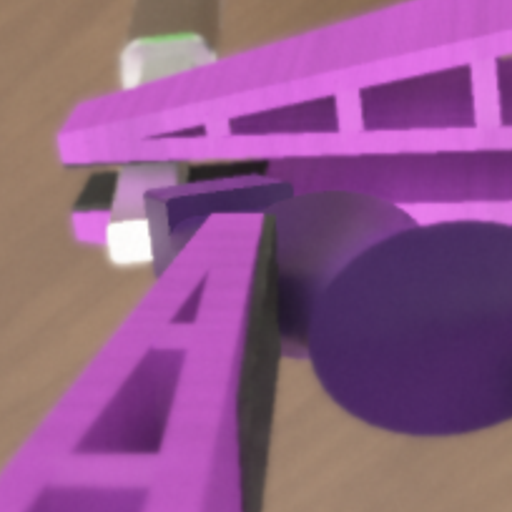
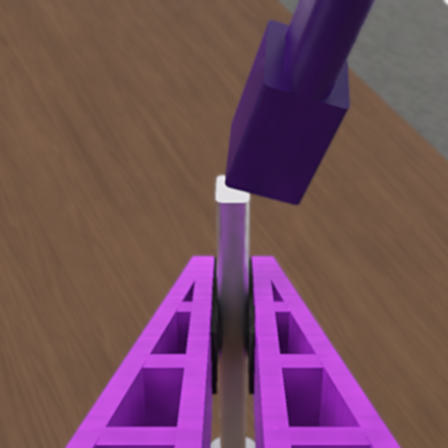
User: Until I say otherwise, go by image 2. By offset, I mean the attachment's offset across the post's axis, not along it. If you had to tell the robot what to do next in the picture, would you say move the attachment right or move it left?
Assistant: I'd say move it left.
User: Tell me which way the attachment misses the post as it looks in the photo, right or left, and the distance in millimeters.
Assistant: Right, 4.0 millimeters
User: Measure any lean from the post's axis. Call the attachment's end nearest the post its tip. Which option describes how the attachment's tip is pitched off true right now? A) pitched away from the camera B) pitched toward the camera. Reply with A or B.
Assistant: A
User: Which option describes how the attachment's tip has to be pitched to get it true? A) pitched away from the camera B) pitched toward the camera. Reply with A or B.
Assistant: B
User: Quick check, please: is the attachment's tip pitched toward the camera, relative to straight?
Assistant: No
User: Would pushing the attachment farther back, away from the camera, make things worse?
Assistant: No
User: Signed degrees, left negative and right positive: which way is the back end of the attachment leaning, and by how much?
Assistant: +16°
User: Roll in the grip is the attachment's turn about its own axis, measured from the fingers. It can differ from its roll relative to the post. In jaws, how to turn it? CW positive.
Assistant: +7°
